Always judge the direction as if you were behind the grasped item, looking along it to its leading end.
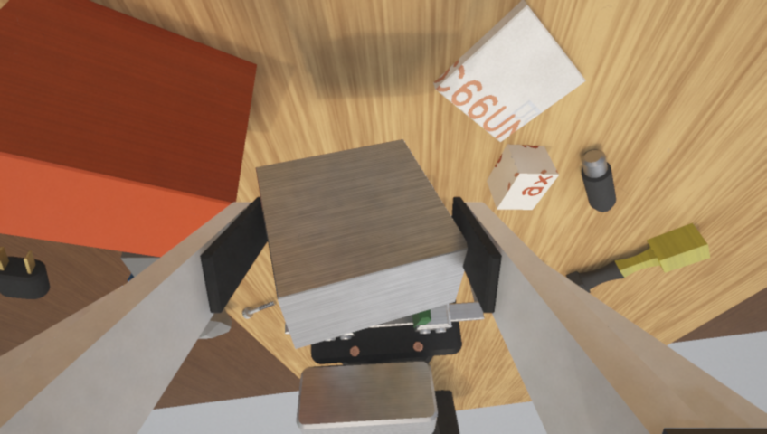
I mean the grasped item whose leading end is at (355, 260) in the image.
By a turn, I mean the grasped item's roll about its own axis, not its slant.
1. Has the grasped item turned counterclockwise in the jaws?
yes
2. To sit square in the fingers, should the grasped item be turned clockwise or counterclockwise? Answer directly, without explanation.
clockwise
